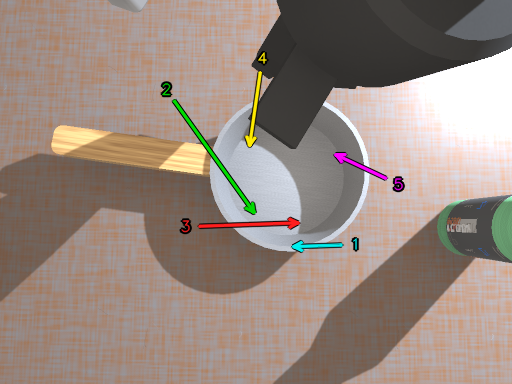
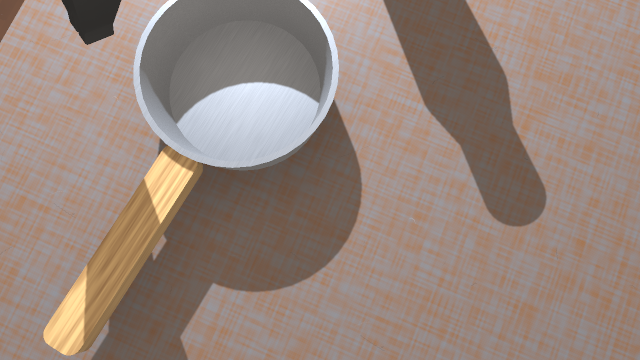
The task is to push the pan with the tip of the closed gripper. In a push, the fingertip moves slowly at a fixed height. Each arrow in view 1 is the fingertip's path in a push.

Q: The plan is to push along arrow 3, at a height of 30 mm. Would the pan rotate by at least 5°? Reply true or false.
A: true
